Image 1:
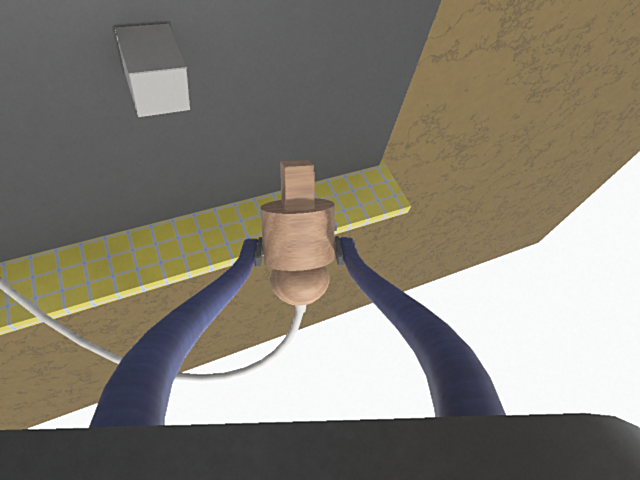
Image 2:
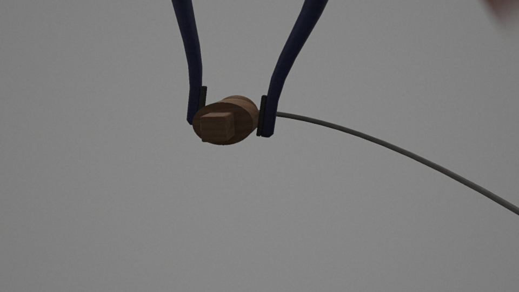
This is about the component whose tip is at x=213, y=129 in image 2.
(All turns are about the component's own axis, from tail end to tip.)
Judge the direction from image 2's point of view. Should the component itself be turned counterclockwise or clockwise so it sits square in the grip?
Clockwise
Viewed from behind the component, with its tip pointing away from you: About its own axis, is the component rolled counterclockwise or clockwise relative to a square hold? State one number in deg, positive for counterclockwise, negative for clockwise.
-10
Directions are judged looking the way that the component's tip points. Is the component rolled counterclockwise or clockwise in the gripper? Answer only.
Clockwise
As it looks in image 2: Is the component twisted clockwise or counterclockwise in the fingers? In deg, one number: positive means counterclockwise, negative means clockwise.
+10
